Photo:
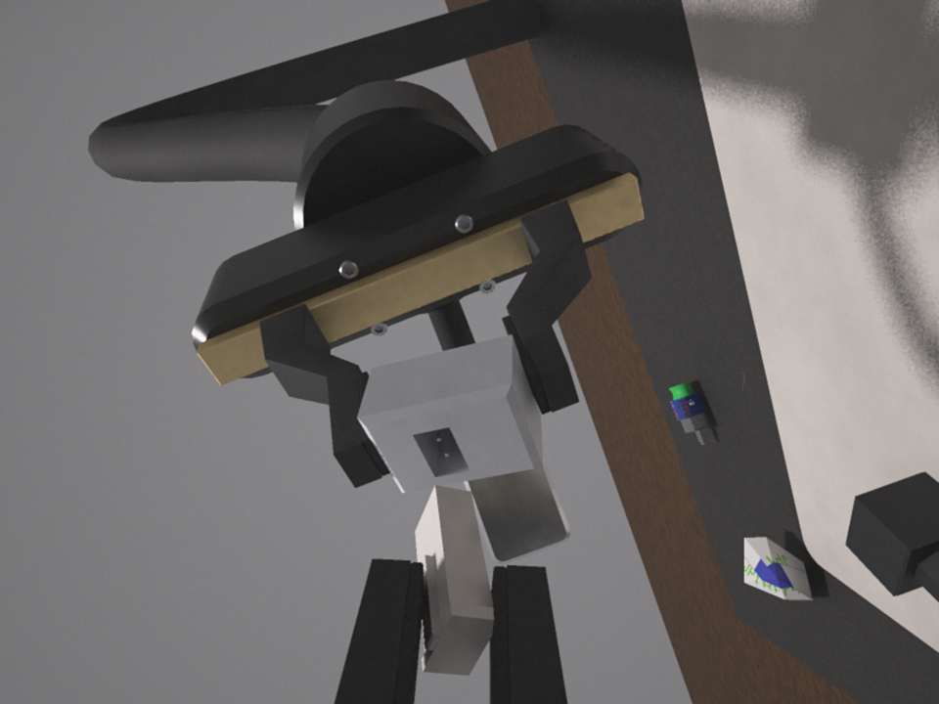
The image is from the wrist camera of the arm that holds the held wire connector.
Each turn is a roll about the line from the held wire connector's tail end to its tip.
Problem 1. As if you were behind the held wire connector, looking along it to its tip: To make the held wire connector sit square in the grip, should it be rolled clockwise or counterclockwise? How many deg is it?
18° counterclockwise
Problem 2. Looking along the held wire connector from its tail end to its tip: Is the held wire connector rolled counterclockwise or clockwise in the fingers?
clockwise
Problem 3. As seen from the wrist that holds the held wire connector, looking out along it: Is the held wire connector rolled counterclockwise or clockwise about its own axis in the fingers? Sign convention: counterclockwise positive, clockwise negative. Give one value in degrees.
-18
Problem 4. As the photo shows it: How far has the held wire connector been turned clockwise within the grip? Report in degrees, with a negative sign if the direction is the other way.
18
